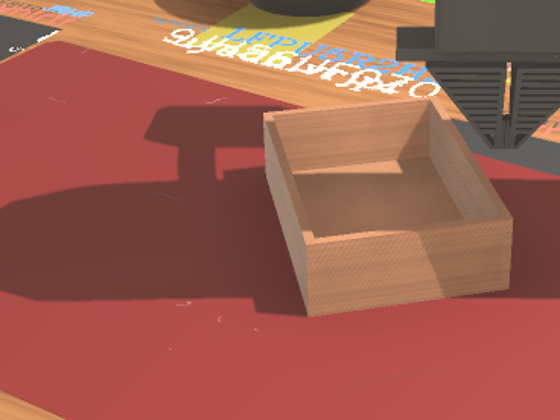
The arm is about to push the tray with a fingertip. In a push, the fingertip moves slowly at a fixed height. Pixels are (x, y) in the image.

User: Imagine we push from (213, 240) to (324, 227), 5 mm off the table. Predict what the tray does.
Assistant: It slides along with almost no turn.
